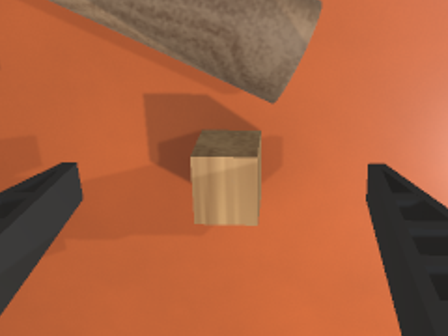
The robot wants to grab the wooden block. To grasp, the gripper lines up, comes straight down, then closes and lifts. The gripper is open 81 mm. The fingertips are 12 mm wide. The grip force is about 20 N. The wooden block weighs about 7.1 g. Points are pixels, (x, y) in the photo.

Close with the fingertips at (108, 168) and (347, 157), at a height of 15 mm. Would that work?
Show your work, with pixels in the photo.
Way in: clear.
The fingers overlap it by 6 mm from their tips.
Width at the pads: 22 mm
Once gripped, the pads press on it head-on.
Weight: about 7.1 g
Center of mass: (229, 175), 9 mm horizontally from the middle of where it's gripped
The pads can hold that.
Answer: Yes
